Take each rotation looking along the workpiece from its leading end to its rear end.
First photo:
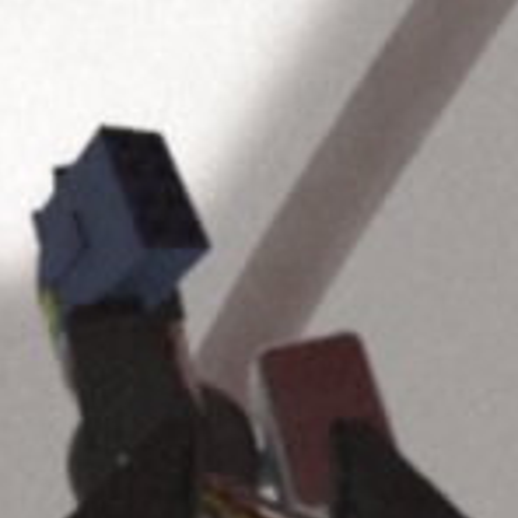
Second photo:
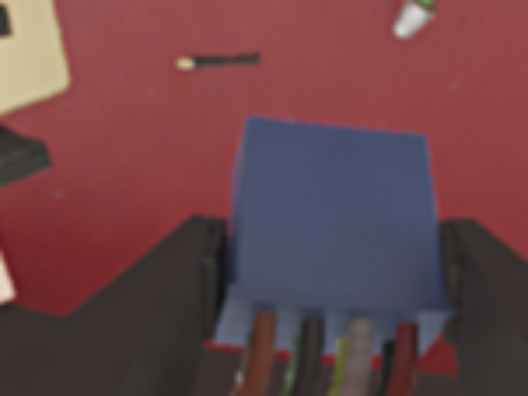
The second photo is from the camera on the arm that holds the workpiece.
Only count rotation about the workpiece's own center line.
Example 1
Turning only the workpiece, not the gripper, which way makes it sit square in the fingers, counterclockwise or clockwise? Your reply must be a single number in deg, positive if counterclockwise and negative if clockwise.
-12
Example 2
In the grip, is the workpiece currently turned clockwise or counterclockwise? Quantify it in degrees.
Counterclockwise, 12°
